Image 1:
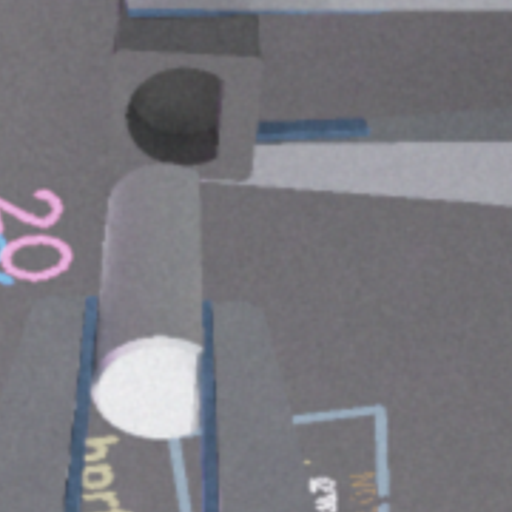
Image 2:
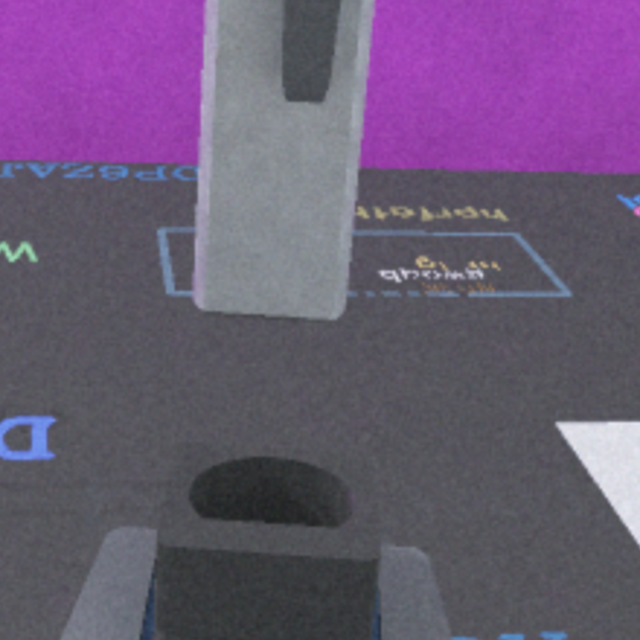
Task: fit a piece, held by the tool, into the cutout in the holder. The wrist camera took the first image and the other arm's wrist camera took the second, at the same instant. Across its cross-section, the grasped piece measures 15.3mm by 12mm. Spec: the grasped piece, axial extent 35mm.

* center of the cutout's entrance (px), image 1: (184, 118)
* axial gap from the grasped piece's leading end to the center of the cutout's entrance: 20 mm
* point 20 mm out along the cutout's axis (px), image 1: (184, 196)
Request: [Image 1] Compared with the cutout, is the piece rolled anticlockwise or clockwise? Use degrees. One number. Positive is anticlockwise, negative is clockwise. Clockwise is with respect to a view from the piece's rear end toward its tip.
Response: 1
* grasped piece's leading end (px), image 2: (269, 306)
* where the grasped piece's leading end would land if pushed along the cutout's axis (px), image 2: (256, 483)
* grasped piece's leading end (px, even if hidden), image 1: (164, 207)
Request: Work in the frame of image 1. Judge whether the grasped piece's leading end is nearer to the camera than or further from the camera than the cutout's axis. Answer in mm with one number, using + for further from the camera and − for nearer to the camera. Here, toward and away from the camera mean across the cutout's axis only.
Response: 2
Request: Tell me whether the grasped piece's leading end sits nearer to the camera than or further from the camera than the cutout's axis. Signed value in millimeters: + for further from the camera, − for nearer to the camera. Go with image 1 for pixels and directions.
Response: 2
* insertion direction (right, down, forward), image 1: [-0.01, -0.53, 0.85]
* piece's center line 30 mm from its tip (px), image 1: (161, 363)
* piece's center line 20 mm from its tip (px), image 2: (282, 108)
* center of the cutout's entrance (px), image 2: (271, 496)
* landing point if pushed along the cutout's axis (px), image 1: (166, 126)
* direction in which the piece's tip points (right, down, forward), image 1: [-0.01, -0.53, 0.85]
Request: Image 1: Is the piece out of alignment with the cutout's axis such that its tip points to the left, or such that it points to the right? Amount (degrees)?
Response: 0°
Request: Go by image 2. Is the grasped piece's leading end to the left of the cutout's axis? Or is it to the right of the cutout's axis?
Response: left
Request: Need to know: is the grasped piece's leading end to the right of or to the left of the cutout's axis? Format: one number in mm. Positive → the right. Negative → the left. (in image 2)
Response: -2
